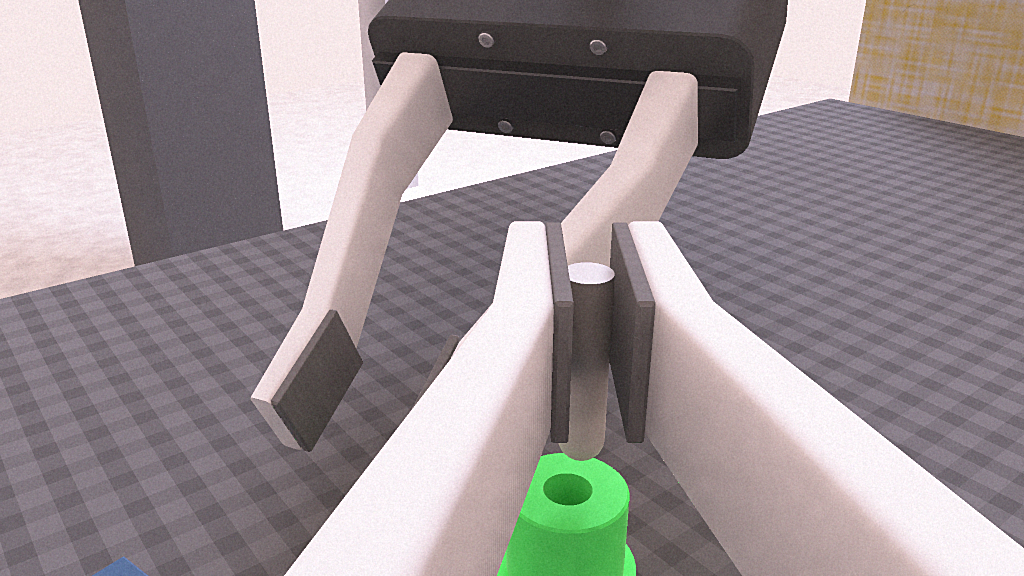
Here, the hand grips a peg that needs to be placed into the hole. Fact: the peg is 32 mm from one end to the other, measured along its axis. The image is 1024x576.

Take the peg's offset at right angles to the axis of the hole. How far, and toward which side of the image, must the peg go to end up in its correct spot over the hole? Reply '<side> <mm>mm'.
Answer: left 1.7mm
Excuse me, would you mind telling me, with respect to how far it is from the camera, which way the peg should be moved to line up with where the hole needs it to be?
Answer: Nearer the camera
